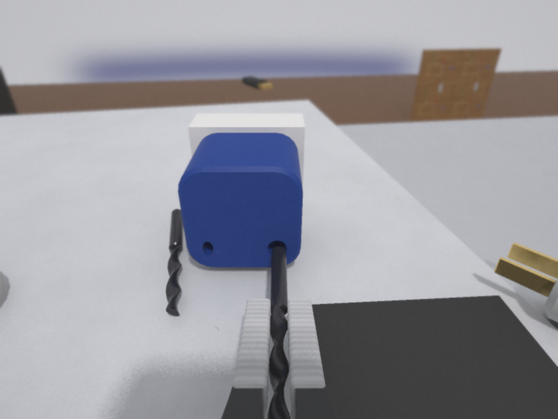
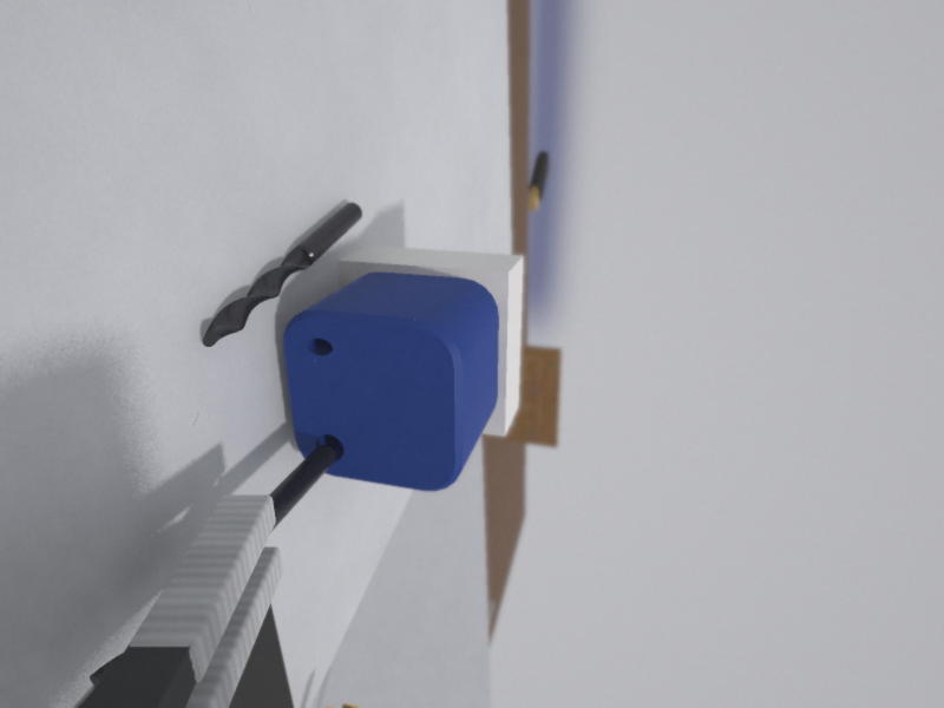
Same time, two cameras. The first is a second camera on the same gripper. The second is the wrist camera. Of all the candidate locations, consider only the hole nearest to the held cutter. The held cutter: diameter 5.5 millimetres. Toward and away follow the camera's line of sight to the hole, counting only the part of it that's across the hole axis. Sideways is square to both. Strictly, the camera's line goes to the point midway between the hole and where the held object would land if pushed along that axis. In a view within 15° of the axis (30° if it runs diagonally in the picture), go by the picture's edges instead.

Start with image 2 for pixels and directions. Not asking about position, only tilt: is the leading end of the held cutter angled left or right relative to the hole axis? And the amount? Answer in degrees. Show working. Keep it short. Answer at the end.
Leading end at (326, 453)
20 mm back along its center line: (279, 503)
If it were straight, that would be at (279, 503)
The difference has a component of 0.0 px left
At about 4.89 px/mm, that's 0.0 / 4.89 = 0.0 mm
Its tail end leans asin(0.0 / 20) = 0° that way
=> 0 deg
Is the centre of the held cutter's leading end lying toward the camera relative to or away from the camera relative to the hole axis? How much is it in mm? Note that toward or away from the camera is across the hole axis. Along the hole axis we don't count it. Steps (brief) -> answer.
Image 2: leading end at (326, 453), hole at (329, 447)
Image 1: leading end at (278, 251), hole at (277, 248)
Let g be the gap along the axis, d the offset away from image 2's camera, and s the offset to the right in image 2
s ≈ 0.3 mm
In image 2 it looks 1.4 mm out along the axis: 0.67 g + 0.75 d = 1.4
In image 1 it looks 0.6 mm across the axis (right is positive): 0.76 d + 0.65 s = 0.6
Solving: g = 1.5 mm, d = 0.5 mm
=> Away, 0.5 mm
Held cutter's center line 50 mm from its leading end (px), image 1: (279, 375)
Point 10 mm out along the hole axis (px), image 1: (277, 266)
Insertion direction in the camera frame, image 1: [0.00, -0.51, 0.86]
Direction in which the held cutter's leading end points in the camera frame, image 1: [0.00, -0.51, 0.86]
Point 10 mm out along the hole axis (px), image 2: (308, 470)
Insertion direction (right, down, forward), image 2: [0.27, -0.36, 0.89]
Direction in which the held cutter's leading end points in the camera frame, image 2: [0.27, -0.37, 0.89]
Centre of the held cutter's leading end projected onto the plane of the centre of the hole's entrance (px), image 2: (329, 450)
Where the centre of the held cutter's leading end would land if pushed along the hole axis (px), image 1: (278, 248)
